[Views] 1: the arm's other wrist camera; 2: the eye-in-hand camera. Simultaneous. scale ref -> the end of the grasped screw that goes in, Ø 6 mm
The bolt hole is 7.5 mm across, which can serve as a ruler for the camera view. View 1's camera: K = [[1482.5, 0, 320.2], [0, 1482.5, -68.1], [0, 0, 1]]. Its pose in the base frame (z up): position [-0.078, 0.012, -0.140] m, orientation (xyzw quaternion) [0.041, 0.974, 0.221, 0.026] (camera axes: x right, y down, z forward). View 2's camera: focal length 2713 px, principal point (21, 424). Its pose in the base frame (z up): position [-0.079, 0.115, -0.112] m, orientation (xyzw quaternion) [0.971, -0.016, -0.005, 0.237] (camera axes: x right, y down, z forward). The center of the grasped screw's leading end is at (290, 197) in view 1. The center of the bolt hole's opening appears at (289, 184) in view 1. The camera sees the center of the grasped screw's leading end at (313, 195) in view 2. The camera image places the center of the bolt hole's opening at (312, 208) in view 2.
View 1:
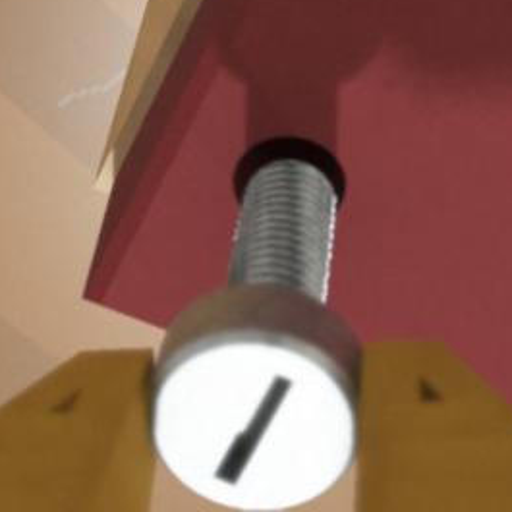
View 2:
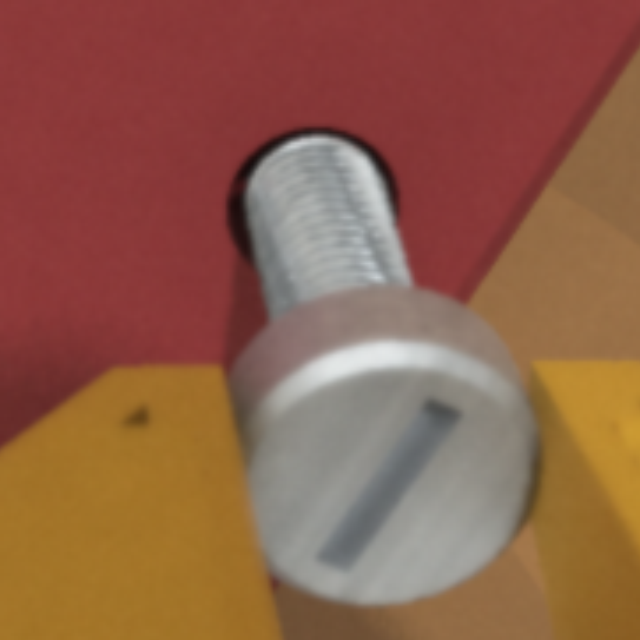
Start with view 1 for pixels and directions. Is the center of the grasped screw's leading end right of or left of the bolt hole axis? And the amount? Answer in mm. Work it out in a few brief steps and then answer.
Tip at (290, 197), bolt hole at (289, 184)
Gap along the axis ≈ 0.4 mm
Pushed straight in, it lands at (290, 193)
Its miss has a component of 2.1 px right
Scale that way ≈ 15.18 px/mm
Offset = 2.1 / 15.18 = 0.1 mm
=> 0.1 mm right
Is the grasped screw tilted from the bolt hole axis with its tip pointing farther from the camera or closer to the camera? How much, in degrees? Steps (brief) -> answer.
If it were straight, the grasped screw would be seen about 36° from end-on
It's seen about 32° from end-on
Its tail end leans 36 - 32 = 4° closer to the camera, so its tip points farther from the camera
=> 4° farther
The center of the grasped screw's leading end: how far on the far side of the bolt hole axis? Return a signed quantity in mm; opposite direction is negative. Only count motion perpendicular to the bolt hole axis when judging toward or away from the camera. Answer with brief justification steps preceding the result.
View 1: tip at (290, 197), bolt hole at (289, 184)
View 2: tip at (313, 195), bolt hole at (312, 208)
Let g be the gap along the axis, d the offset away from view 1's camera, and s the offset to the right in view 1
s ≈ 0.1 mm
In view 1 it looks 0.8 mm out along the axis: 0.58 g + 0.81 d = 0.8
In view 2 it looks -0.5 mm out along the axis: 0.4 g - 0.84 d - 0.36 s = -0.5
Solving: g = 0.4 mm, d = 0.7 mm
=> 0.7
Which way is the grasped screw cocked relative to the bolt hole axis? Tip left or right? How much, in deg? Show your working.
Tip at (290, 197)
20 mm back along its center line: (258, 394)
If it were straight, that would be at (270, 419)
The difference has a component of 14.2 px left
At about 18.73 px/mm, that's 14.2 / 18.73 = 0.8 mm
Its tail end leans asin(0.8 / 20) = 2° that way, so its tip points right
=> 2° right
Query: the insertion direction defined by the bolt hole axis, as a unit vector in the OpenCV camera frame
[0.03, -0.43, 0.90]
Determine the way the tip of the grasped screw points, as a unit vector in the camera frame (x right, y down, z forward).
[0.06, -0.36, 0.93]
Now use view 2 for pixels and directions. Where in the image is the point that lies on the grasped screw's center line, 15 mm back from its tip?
(359, 375)
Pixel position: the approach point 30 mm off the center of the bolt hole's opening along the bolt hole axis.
(397, 558)
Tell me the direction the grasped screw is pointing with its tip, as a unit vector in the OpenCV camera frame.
[-0.03, -0.53, 0.85]
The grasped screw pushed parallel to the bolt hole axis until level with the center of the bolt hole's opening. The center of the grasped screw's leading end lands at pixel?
(312, 191)
